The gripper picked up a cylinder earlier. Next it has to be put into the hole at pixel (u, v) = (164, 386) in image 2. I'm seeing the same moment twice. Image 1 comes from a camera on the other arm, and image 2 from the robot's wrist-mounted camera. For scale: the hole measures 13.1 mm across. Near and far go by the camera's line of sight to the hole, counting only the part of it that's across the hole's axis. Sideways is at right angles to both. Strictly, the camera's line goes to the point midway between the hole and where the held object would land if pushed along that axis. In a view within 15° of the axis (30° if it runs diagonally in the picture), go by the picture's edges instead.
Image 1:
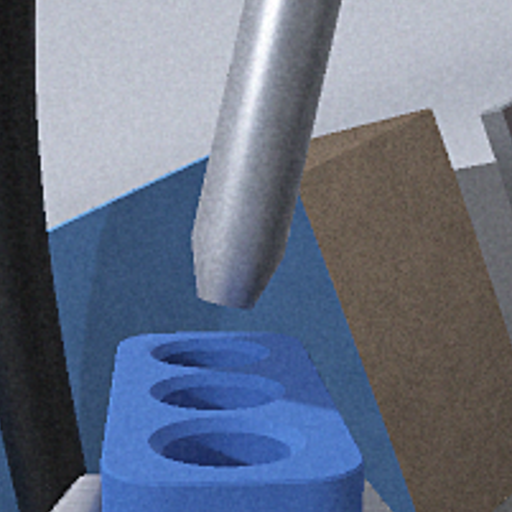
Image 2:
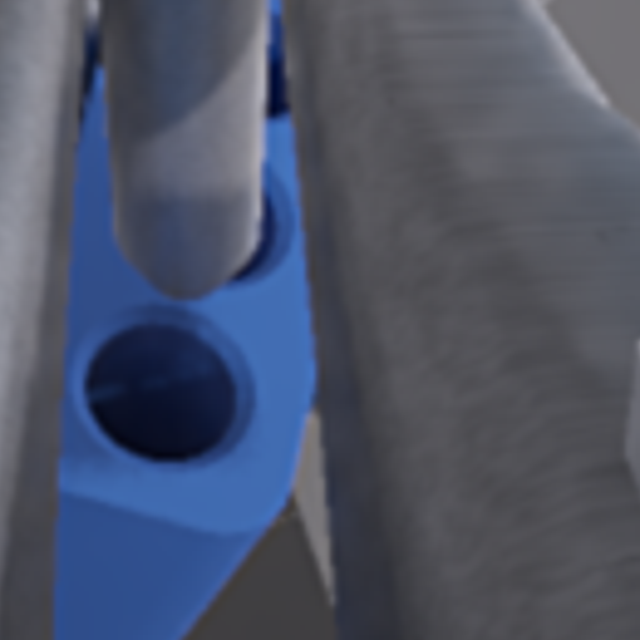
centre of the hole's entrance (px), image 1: x=210, y=352
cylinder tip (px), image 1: x=225, y=301
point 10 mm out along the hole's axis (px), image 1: x=209, y=276
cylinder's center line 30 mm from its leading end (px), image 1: x=279, y=62
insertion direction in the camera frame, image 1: [0.00, 0.97, 0.23]
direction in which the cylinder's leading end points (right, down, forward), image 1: [-0.22, 0.96, 0.17]
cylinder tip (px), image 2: x=187, y=264
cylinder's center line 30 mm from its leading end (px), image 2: x=184, y=69
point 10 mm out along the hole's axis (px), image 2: x=190, y=337
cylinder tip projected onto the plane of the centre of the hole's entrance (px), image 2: x=166, y=306
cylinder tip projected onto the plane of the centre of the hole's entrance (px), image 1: x=225, y=366

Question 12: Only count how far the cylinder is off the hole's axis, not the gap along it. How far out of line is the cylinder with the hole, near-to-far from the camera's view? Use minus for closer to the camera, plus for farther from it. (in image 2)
+7.0 mm

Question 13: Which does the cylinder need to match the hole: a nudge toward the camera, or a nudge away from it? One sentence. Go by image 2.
It needs a nudge toward the camera.

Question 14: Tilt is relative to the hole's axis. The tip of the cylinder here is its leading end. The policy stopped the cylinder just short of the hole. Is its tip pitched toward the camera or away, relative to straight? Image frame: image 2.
Its tip is pitched away from the camera.

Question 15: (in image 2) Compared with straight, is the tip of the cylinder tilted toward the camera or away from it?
The tip is tilted 5° away from the camera.

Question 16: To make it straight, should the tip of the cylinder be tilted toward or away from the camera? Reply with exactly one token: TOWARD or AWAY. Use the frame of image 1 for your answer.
AWAY

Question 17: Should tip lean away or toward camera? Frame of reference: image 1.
away

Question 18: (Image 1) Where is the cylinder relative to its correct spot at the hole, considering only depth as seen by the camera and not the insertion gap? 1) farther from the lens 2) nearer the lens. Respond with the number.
2
